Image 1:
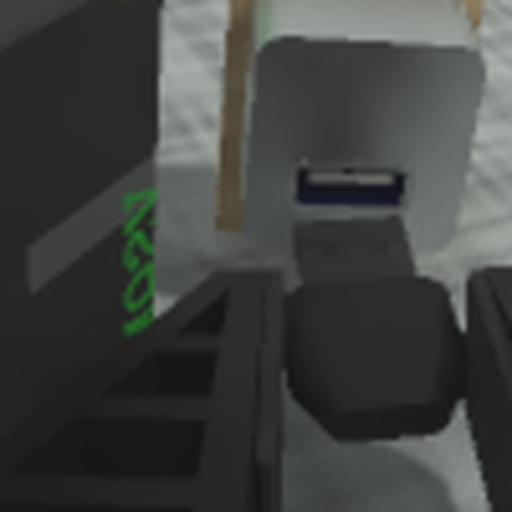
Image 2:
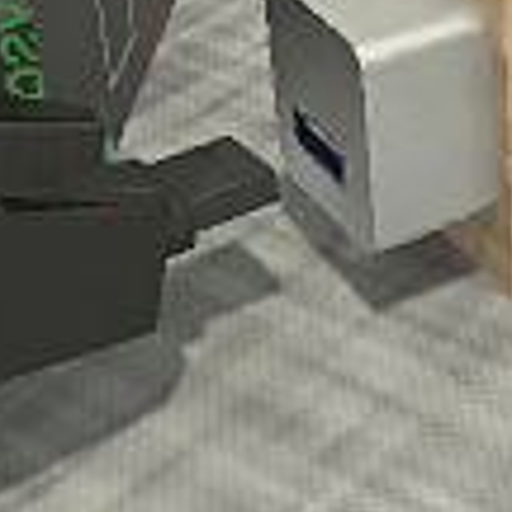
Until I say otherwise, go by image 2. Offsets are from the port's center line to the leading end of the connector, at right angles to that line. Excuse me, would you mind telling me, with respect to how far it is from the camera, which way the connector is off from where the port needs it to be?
Too far from the camera

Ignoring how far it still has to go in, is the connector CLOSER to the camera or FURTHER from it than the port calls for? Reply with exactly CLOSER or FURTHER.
FURTHER

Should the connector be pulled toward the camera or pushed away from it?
pulled

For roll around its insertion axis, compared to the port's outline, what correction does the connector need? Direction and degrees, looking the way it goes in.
Clockwise 5°

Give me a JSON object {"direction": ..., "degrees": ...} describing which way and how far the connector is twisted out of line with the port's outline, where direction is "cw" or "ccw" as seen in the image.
{"direction": "ccw", "degrees": 5}
